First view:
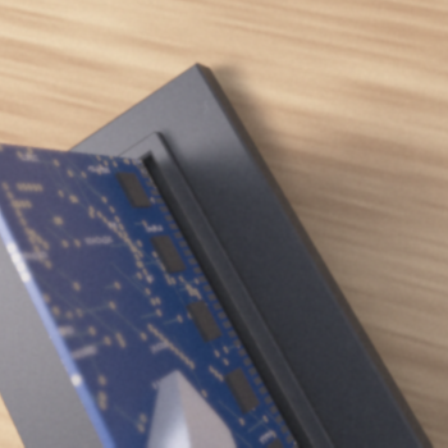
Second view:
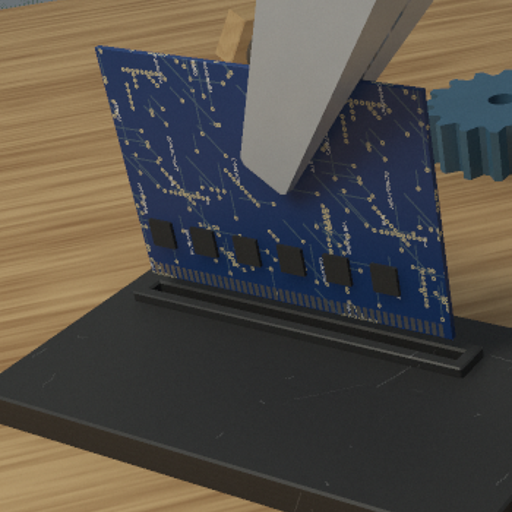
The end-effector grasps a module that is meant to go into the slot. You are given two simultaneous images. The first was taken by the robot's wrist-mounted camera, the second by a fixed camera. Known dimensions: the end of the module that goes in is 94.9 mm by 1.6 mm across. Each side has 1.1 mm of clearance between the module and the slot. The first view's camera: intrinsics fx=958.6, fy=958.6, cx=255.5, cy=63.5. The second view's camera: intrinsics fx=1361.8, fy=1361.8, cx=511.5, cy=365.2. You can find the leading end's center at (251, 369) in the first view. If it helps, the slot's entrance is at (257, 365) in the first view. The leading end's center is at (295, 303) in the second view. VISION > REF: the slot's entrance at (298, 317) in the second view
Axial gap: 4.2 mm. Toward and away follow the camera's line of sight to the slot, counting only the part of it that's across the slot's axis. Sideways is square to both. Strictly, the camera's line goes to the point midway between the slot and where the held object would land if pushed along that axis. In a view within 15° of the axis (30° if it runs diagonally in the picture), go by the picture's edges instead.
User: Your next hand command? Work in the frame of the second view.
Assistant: It's lined up and straight, so slide it straight in.
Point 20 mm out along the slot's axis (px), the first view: (225, 382)
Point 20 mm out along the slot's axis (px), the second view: (285, 249)
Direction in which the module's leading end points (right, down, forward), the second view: [0.08, 0.83, 0.55]
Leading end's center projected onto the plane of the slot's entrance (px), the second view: (298, 317)
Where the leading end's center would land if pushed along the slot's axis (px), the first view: (257, 365)
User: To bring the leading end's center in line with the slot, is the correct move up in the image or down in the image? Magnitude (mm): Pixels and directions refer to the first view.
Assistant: 0.0 mm
